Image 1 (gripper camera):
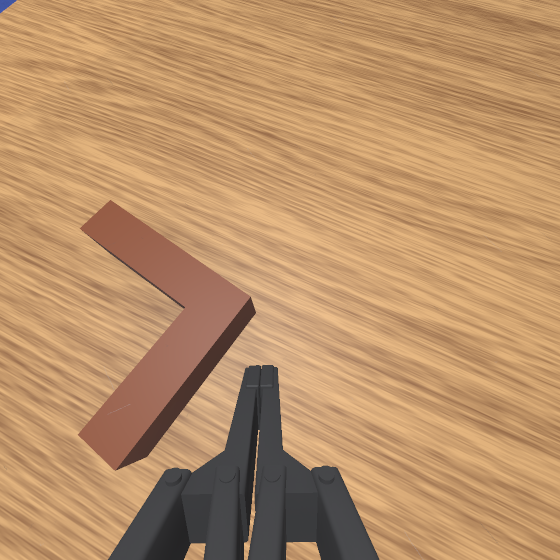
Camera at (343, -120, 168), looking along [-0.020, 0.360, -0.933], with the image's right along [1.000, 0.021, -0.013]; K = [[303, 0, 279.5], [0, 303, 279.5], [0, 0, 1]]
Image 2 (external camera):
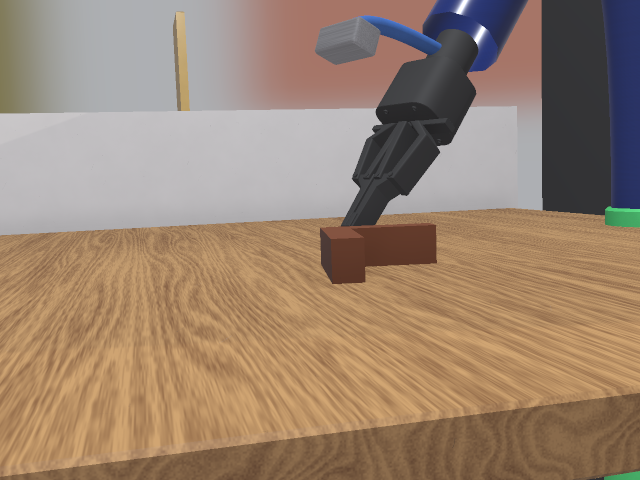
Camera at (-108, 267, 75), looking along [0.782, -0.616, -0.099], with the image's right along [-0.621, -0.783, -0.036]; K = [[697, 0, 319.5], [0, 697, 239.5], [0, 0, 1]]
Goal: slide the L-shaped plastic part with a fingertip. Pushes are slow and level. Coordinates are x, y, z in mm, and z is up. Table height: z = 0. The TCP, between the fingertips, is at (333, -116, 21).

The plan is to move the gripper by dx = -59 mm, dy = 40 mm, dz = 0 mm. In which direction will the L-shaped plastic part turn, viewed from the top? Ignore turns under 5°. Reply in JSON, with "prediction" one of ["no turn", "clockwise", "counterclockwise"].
{"prediction": "no turn"}

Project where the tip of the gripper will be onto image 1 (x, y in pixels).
(149, 300)

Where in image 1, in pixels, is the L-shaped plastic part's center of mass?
(169, 313)

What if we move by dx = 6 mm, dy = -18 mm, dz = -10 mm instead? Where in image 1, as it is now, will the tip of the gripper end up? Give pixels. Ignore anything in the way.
(274, 427)

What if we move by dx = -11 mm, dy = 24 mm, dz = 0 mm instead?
(242, 333)

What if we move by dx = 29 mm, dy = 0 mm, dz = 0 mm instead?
(324, 387)
